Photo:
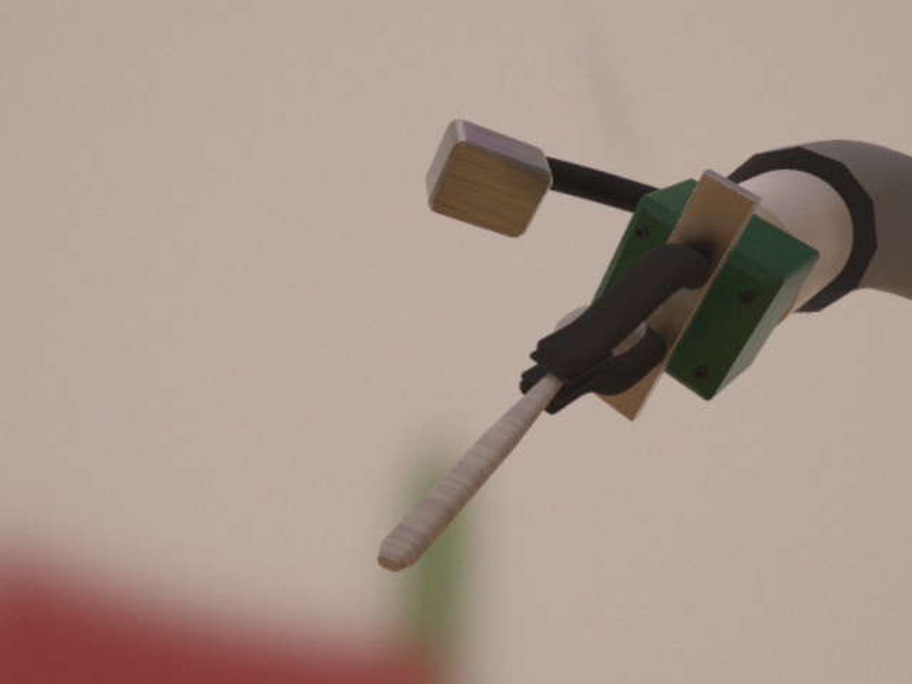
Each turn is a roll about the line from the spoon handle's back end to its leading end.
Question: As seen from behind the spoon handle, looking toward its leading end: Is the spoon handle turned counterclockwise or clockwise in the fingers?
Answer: clockwise

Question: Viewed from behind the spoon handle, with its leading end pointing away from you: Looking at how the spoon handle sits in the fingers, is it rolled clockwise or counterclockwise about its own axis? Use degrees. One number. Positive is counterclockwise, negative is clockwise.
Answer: -18

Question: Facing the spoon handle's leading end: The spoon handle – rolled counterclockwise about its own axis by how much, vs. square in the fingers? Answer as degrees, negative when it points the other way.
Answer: 18

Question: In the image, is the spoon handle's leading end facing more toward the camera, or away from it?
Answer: toward
